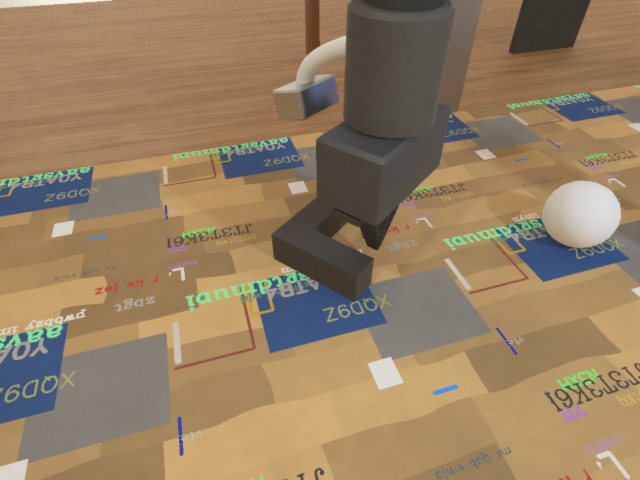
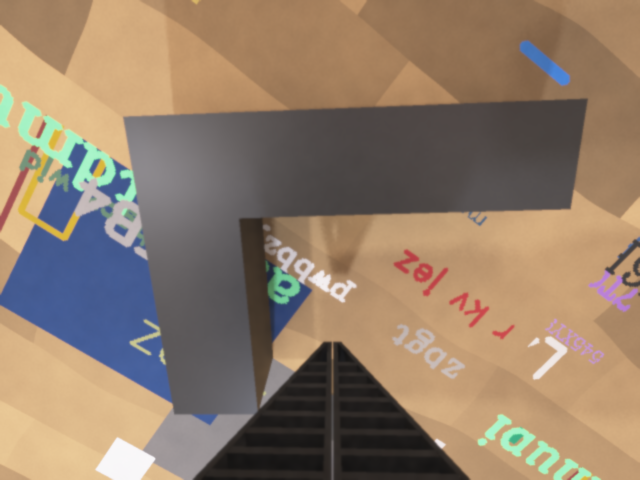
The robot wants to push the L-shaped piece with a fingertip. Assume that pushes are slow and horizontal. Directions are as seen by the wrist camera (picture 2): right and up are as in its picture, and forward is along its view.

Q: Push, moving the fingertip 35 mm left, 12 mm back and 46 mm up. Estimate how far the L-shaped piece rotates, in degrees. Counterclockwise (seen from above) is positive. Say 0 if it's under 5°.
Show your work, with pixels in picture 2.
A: The push goes from [332, 355] to [217, 215].
In picture 2, it goes mostly up.
The center of mass is at [298, 214].
The push's line passes left of the center of mass.
Pushing up, left of the center of mass, turns it clockwise.
Answer: -20
